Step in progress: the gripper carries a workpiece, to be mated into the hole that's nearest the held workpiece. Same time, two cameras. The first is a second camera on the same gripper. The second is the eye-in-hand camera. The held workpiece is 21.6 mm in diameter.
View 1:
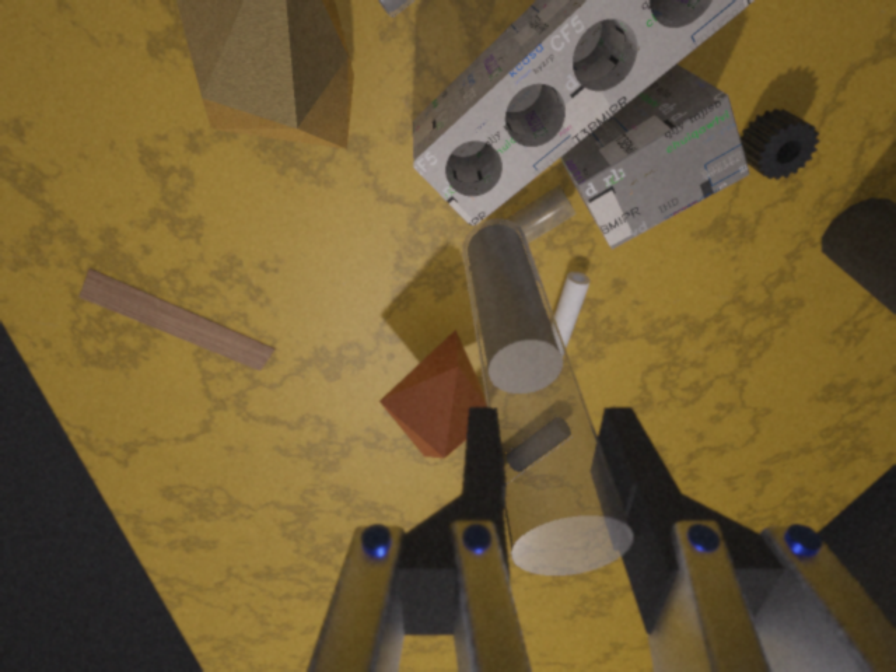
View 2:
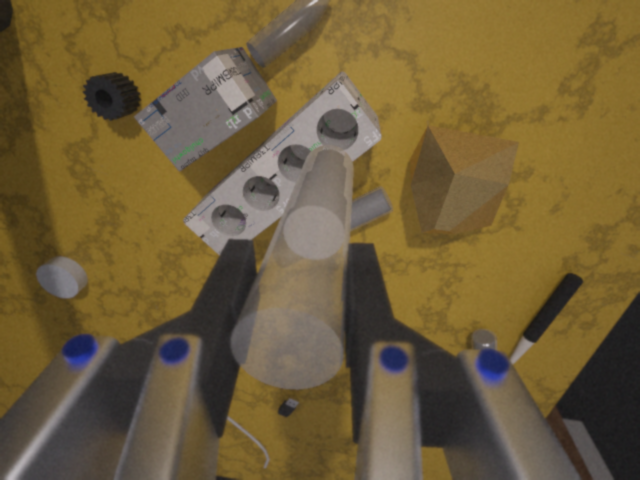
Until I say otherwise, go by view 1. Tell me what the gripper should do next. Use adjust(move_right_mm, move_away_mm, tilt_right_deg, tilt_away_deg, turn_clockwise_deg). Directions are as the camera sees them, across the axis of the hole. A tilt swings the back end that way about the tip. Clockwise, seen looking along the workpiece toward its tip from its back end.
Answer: adjust(-0.2, 0.7, 0, 0, 0)
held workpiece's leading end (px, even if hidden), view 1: [494, 246]
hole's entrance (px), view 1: [473, 169]
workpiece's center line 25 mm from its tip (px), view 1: [505, 290]
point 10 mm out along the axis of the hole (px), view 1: [476, 179]
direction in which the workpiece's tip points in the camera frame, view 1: [-0.06, -0.65, 0.76]
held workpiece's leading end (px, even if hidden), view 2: [328, 168]
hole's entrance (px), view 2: [337, 130]
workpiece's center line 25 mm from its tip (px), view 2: [323, 191]
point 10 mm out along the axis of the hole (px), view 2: [336, 134]
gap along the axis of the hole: 65.4 mm
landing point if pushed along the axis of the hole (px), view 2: [337, 131]
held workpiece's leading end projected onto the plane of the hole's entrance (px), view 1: [474, 168]
